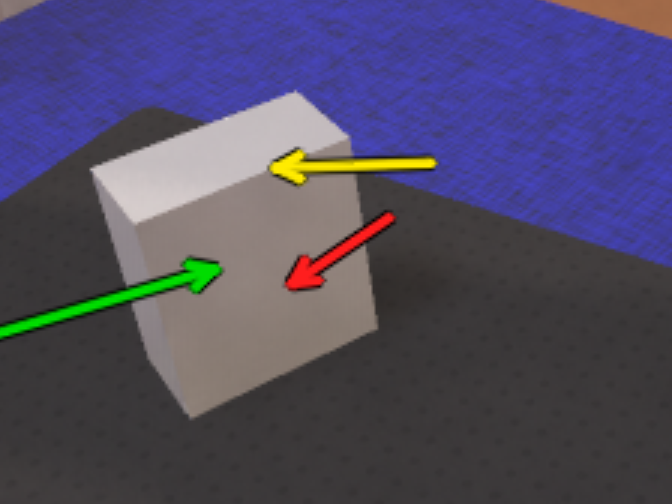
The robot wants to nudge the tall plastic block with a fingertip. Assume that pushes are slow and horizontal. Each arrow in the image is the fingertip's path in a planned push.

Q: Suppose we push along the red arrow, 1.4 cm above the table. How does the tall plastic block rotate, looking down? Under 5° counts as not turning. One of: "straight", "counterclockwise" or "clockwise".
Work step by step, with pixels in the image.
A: The push goes from [389, 217] to [292, 283].
In the image, it goes mostly left.
The center of mass is at [243, 253]. Projected to the push's height, it's at [255, 307].
The push's line passes through the center of mass.
Pushing left, through the center of mass, slides it with almost no turn.
Answer: straight
